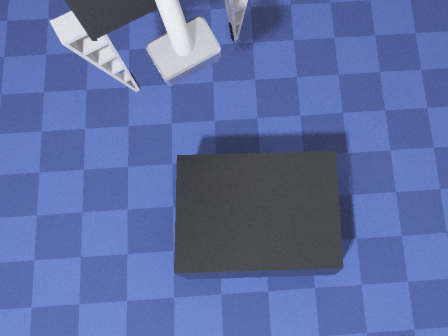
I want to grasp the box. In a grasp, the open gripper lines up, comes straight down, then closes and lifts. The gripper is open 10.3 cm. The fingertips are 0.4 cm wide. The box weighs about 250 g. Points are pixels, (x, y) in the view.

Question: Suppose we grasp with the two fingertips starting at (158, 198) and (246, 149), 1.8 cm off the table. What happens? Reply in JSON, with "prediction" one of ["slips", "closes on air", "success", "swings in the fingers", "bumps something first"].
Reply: {"prediction": "slips"}
